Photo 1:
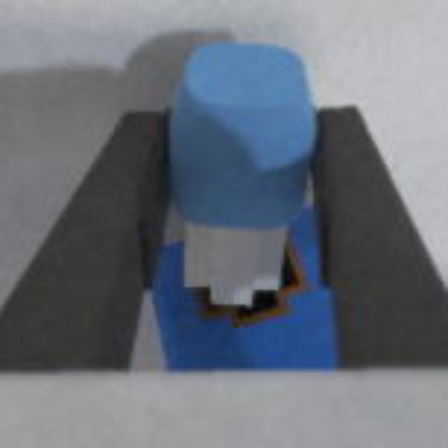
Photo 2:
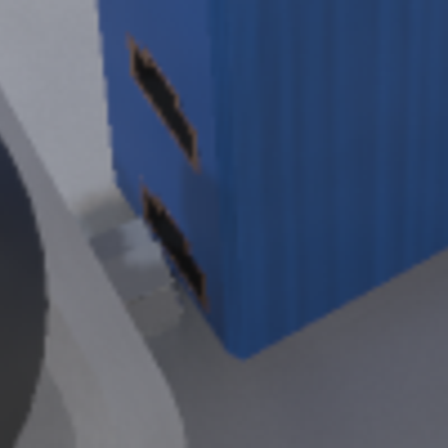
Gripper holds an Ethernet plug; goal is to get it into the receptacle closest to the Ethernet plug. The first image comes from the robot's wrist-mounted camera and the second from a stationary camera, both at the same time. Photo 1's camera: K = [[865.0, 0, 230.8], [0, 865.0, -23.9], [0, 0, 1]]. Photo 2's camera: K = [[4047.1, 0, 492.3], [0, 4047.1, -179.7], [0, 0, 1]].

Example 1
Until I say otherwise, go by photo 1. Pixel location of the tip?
(231, 266)

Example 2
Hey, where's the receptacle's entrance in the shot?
(246, 274)

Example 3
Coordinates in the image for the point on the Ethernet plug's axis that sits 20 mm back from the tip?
(239, 160)

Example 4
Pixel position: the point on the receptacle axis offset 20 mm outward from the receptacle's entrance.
(238, 174)

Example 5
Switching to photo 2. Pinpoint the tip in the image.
(161, 270)

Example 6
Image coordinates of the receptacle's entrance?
(174, 246)

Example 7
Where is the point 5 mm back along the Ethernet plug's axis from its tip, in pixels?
(119, 288)

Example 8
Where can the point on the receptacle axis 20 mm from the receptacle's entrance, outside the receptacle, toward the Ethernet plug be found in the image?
(14, 332)

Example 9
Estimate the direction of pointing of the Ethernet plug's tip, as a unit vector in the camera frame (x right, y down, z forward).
[0.90, -0.35, 0.28]

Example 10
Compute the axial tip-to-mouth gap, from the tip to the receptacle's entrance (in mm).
2.7 mm

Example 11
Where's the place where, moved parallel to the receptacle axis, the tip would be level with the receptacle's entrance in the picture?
(182, 259)

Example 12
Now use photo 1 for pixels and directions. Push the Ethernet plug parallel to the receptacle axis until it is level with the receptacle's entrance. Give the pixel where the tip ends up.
(233, 278)

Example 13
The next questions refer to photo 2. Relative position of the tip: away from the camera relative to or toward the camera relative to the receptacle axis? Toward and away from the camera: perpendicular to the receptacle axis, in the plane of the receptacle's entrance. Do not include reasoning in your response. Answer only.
Toward

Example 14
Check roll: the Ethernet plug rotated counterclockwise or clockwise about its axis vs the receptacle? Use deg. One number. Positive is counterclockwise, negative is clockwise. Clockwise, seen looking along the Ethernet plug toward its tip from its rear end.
-18

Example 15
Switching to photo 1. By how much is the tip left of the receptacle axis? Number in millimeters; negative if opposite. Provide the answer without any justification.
1.8

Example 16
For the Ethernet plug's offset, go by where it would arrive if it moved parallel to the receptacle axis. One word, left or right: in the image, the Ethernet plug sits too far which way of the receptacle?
left
